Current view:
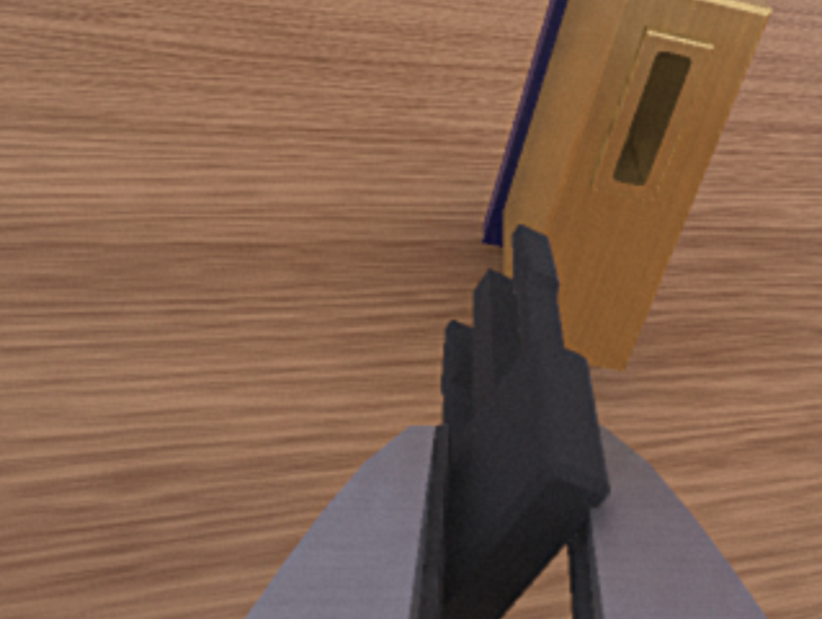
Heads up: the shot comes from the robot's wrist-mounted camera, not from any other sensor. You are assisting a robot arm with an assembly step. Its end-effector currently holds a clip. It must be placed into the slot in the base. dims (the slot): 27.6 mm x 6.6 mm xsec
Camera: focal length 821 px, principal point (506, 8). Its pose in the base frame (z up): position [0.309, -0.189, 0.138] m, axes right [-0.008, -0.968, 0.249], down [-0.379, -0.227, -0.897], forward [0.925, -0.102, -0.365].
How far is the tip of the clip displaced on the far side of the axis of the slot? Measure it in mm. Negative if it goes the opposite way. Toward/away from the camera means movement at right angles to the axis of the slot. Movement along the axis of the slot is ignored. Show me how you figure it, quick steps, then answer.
Tip at (495, 284), slot at (650, 121)
Gap along the axis ≈ 24.8 mm
Pushed straight in, it lands at (496, 193)
Its miss has a component of 49.9 px away from the camera
Scale that way ≈ 4.66 px/mm
Offset = 49.9 / 4.66 = 10.7 mm
So: 10.7
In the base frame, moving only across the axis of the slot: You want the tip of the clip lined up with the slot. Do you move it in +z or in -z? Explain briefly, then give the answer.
Move right ≈ 30.0 mm, along [0.00, -0.92, 0.40]
Move away from the camera ≈ -10.7 mm, along [0.00, -0.40, -0.92]
z: 30.0 × 0.4 + -10.7 × -0.92 = 21.8 mm
So: +z
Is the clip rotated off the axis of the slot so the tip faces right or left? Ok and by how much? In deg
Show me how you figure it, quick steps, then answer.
Tip at (495, 284)
30 mm back along its center line: (503, 448)
If it were straight, that would be at (494, 449)
The difference has a component of 8.9 px right
At about 7.93 px/mm, that's 8.9 / 7.93 = 1.1 mm
Its back end leans asin(1.1 / 30) = 2° that way, so its tip points left
So: 2 degrees left
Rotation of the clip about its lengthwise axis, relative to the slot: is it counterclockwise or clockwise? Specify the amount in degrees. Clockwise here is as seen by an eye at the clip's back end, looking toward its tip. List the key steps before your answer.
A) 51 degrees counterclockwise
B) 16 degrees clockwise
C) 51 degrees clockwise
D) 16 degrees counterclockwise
Across its tip, its midline runs from (480, 277) to (510, 291)
Matched to the slot, that would run from (478, 281) to (512, 287)
So it's rolled about 16° clockwise
So: B
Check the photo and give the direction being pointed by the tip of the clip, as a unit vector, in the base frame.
[1.00, 0.03, -0.01]
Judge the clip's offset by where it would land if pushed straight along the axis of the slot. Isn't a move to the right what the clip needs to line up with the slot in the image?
Yes
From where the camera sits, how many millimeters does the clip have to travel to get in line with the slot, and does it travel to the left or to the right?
30.0 mm, to the right
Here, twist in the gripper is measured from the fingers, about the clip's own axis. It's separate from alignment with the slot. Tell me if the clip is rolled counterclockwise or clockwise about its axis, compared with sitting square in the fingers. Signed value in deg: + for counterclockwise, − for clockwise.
-31
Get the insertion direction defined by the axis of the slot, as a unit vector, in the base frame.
[1.00, 0.00, 0.00]
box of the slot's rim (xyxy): [610, 49, 693, 187]
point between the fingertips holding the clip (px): (506, 444)
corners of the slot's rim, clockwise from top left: (657, 49), (693, 57), (644, 187), (610, 180)
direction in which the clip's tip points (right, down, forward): [-0.05, -0.37, 0.93]
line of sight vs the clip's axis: 41 degrees
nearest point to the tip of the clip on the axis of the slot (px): (678, 203)
